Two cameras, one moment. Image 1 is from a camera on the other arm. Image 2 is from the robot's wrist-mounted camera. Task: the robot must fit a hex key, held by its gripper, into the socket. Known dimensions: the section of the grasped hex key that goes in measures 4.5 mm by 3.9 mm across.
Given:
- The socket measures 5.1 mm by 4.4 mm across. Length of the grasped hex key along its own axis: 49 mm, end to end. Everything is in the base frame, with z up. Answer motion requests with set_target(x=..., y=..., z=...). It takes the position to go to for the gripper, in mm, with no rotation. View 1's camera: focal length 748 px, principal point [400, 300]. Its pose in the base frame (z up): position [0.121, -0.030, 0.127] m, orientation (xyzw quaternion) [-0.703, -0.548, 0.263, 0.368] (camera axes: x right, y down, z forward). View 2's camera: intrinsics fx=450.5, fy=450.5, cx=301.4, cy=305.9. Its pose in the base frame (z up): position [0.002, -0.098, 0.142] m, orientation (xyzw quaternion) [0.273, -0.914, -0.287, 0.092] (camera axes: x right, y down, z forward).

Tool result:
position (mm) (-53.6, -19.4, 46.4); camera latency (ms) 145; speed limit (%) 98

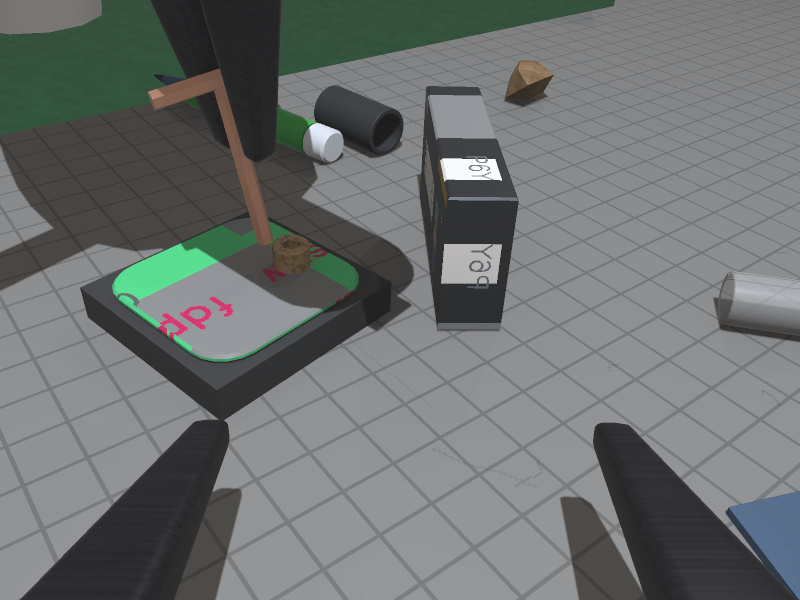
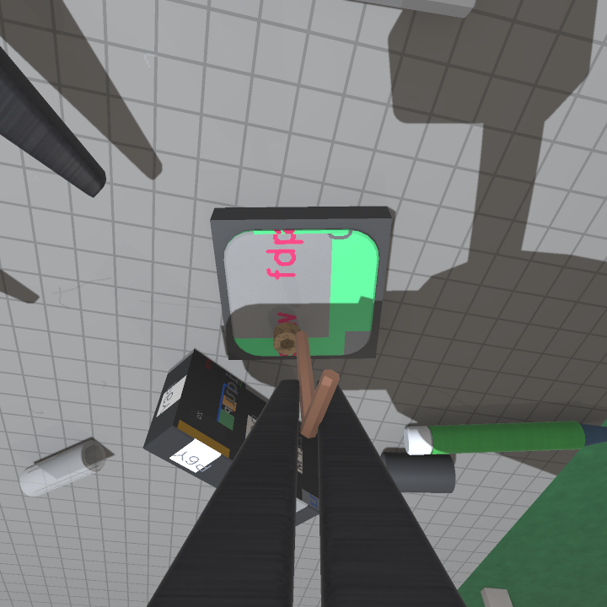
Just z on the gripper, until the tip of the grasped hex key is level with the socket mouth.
set_target(x=-53.6, y=-19.4, z=45.9)
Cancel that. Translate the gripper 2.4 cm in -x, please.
set_target(x=-77.6, y=-19.4, z=46.4)
